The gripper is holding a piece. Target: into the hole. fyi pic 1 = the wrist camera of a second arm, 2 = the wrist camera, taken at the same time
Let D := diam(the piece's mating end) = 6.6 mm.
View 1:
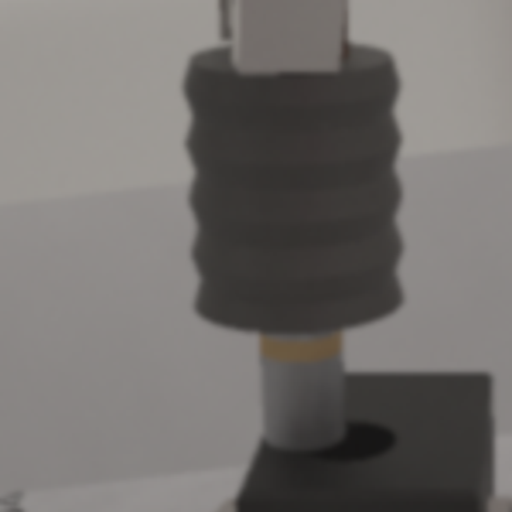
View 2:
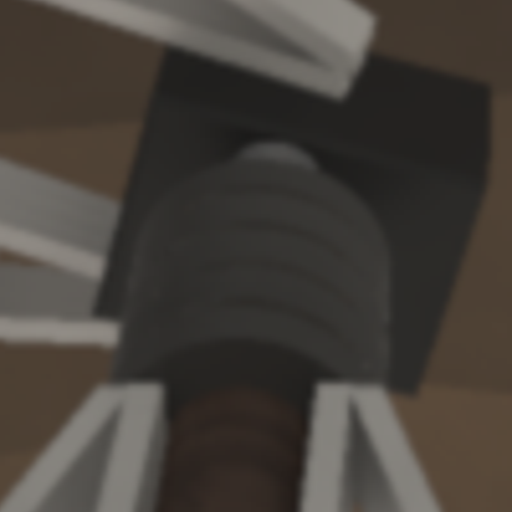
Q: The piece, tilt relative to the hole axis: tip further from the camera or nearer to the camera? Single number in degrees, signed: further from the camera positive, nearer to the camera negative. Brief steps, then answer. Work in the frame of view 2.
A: If it were straight, the piece would be seen about 29° from end-on
It's seen about 30° from end-on
Its rear end leans 30 - 29 = 1° further from the camera, so its tip points nearer to the camera
Answer: -1
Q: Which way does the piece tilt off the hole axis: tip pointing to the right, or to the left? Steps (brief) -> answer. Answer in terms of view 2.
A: Tip at x=273, y=182
30 mm back along its center line: x=242, y=440
If it were straight, that would be at x=225, y=429
The difference has a component of 18.4 px to the right
At about 17.44 px/mm, that's 18.4 / 17.44 = 1.1 mm
Its rear end leans asin(1.1 / 30) = 2° that way, so its tip points to the left
Answer: left
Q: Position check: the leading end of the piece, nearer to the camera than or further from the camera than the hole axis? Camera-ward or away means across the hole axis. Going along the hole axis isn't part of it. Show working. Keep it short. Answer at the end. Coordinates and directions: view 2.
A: View 2: tip at x=273, y=182, hole at x=252, y=223
View 1: tip at x=304, y=435, hole at x=350, y=441
Let g be the gap along the axis, d the offset away from view 2's camera, and s the offset to the right in view 2
s ≈ 0.9 mm
In view 2 it looks -3.1 mm out along the axis: 0.5 g + 0.87 d = -3.1
In view 1 it looks 0.7 mm out along the axis: 0.91 g - 0.03 d + 0.42 s = 0.7
Solving: g = 0.2 mm, d = -3.7 mm
Answer: nearer
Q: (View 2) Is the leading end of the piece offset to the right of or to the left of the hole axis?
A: right
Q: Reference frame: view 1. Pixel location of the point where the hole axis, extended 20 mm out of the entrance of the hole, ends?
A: x=338, y=204
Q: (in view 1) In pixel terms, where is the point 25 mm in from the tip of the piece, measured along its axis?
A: x=294, y=133
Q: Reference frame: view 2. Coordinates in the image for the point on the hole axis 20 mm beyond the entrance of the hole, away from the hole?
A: x=220, y=381
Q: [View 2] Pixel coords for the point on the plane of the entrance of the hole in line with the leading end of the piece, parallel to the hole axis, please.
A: x=273, y=180
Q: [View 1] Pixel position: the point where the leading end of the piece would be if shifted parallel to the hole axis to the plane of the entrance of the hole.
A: x=304, y=438
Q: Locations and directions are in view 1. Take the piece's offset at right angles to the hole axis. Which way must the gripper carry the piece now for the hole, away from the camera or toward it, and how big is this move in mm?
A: Toward the camera, 1.1 mm.
